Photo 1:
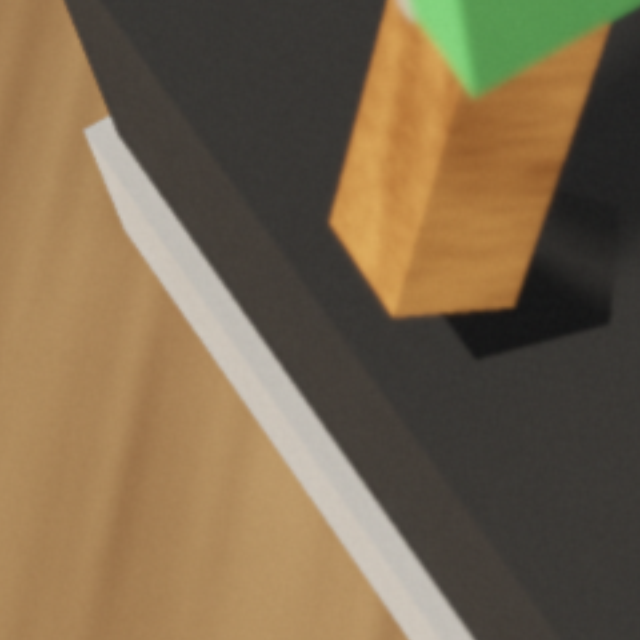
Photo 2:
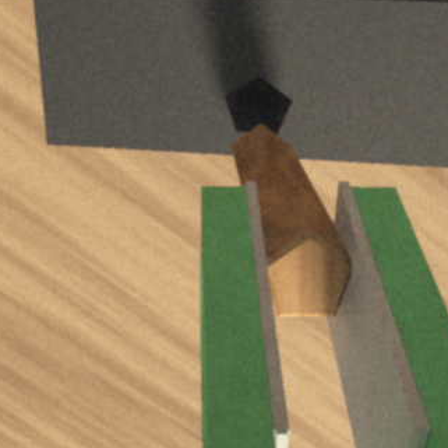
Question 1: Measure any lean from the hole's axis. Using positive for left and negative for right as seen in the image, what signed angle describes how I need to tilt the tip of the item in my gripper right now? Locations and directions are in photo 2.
-6.7°
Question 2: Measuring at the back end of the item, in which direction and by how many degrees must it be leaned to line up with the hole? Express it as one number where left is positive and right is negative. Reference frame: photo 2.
+6.7°
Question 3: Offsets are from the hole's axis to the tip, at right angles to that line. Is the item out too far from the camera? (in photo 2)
Yes
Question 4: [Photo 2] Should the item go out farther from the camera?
No
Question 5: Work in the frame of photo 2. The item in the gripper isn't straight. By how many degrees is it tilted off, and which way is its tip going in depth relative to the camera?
17.3°, tip away from the camera
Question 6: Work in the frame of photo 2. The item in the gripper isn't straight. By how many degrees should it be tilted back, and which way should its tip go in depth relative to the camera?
17.3°, tip toward the camera
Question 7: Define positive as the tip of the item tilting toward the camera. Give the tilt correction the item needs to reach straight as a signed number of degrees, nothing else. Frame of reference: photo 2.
17.3
